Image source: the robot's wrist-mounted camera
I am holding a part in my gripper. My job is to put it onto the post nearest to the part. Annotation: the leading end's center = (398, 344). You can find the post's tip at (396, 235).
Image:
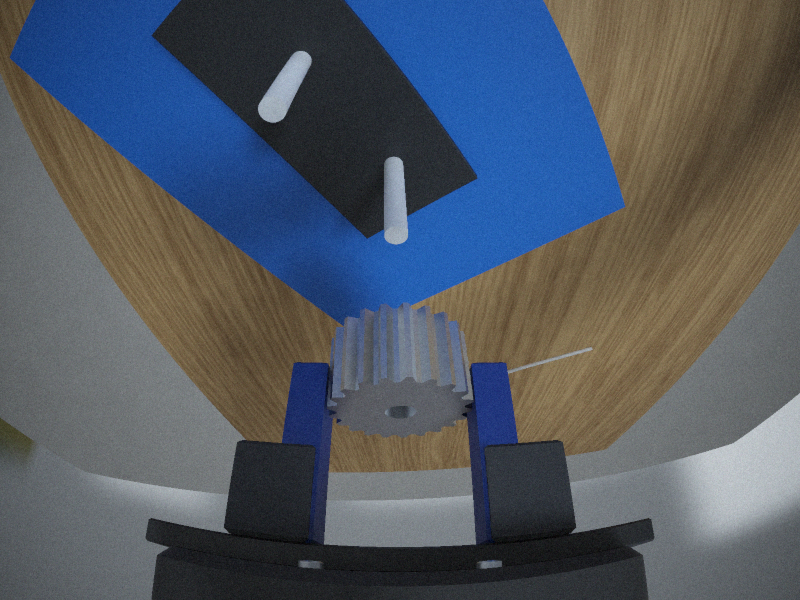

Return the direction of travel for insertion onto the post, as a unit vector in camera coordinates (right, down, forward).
[-0.03, -0.77, 0.64]
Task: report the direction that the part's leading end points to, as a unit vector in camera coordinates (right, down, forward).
[-0.03, -0.77, 0.64]
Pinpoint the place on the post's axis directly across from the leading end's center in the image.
(399, 321)
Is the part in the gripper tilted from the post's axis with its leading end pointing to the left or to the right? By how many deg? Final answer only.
0°
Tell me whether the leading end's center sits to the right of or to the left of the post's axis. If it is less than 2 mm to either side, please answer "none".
none
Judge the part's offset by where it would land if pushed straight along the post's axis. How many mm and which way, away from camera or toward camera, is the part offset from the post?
10.7 mm away from the camera.
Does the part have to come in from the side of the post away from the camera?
Yes
